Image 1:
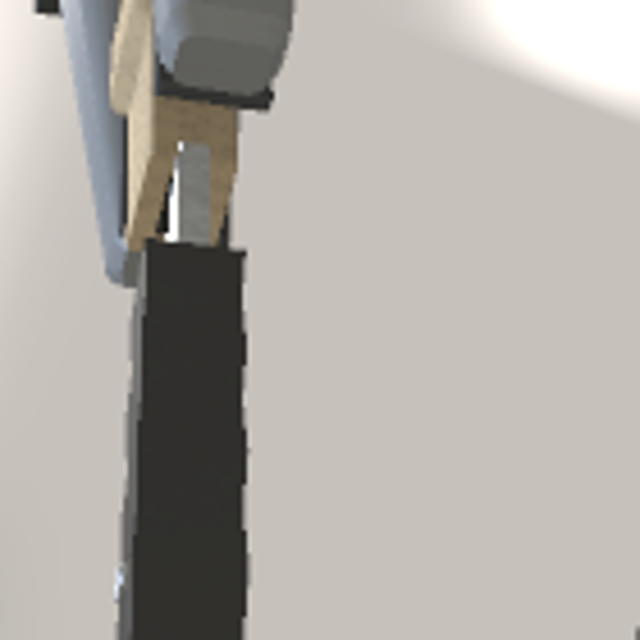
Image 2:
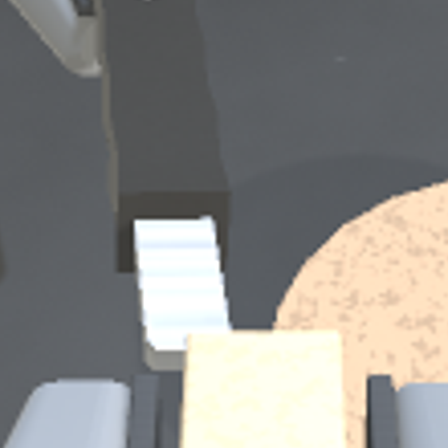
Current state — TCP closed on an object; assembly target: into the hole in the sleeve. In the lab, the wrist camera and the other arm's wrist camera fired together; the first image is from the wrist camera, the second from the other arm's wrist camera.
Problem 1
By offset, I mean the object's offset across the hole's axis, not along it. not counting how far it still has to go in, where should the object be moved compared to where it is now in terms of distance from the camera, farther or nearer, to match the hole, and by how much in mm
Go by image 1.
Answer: farther, 5 mm
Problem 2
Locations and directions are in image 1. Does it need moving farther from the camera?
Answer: Yes.
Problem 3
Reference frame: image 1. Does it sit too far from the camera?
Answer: No.
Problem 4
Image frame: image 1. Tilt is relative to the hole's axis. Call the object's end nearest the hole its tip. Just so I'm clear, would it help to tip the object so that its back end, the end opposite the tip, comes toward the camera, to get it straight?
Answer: No
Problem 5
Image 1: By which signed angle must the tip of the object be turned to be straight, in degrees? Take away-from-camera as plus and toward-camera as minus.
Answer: -7.0°
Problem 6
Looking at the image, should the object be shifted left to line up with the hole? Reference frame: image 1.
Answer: Yes
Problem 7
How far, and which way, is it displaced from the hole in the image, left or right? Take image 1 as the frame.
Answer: 1 mm right
